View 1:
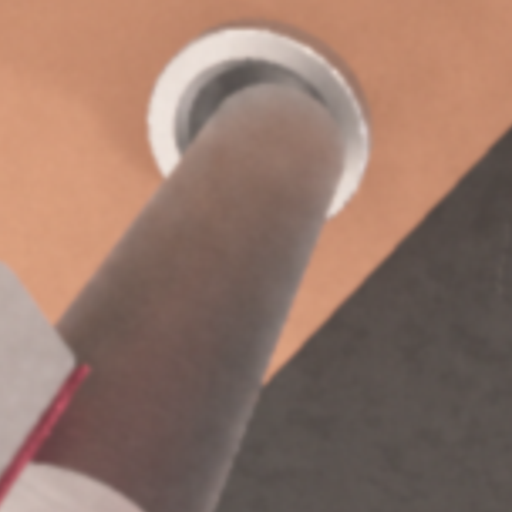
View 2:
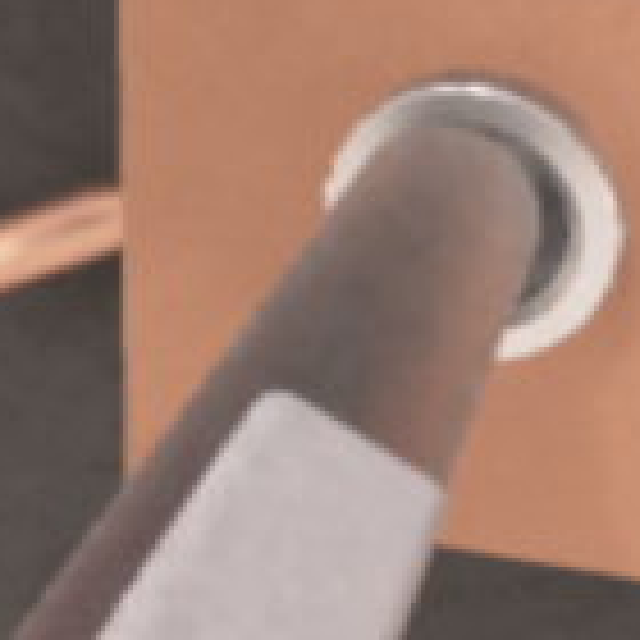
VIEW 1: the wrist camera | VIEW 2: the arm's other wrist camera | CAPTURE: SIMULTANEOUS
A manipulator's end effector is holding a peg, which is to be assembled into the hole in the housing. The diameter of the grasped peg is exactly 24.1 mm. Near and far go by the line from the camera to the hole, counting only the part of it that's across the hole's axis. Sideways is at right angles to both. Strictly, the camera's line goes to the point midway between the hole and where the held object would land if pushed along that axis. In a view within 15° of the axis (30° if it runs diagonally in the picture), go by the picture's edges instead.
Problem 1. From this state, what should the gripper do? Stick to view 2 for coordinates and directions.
Move the peg 4 mm to the right and 3 mm away from the viewer. Then slide it straight in.
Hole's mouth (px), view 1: [256, 139]
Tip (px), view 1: [277, 150]
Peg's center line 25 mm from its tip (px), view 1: [245, 208]
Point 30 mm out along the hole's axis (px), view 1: [212, 205]
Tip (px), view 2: [446, 216]
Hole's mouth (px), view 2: [472, 231]
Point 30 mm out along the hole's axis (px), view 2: [427, 331]
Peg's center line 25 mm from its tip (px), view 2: [404, 295]
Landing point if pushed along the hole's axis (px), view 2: [453, 202]
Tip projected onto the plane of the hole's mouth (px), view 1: [282, 141]
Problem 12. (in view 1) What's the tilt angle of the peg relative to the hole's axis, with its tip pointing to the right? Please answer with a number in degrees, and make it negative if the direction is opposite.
-0.9
